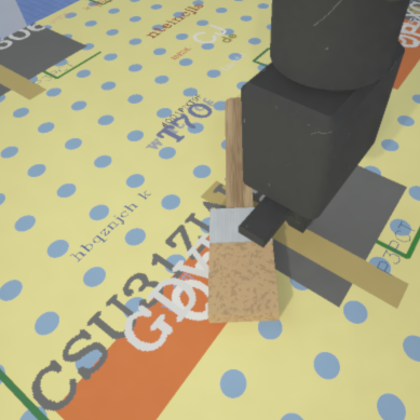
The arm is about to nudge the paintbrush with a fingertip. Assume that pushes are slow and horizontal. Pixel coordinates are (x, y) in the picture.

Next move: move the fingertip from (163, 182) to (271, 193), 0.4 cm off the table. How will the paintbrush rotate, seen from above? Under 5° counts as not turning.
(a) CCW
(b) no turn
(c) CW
c

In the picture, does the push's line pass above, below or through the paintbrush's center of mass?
Above it
